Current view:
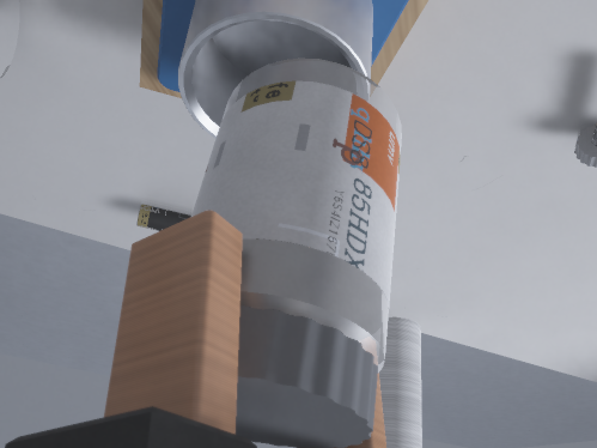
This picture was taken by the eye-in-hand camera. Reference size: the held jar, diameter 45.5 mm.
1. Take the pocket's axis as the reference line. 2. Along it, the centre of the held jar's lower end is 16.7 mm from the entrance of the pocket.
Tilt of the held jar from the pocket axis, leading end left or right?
Right

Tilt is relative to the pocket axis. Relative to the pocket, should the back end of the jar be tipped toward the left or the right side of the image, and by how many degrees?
Toward the right side, 4 degrees

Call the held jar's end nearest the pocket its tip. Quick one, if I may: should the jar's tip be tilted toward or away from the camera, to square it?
Toward

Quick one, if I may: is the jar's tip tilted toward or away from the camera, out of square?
Away

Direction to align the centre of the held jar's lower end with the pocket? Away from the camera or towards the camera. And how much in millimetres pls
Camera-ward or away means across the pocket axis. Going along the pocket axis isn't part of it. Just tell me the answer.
Away, 7.8 mm

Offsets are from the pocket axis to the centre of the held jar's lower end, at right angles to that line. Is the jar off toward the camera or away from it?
toward
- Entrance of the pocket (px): (273, 98)
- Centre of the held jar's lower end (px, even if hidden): (312, 130)
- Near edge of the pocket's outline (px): (278, 27)
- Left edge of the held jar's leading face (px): (234, 116)
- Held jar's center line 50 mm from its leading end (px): (279, 298)
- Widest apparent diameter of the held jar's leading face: 161 px
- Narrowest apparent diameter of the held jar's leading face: 122 px
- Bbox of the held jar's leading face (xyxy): [234, 60, 393, 184]
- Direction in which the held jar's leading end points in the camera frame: [0.17, -0.86, 0.48]
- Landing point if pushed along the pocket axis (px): (316, 82)
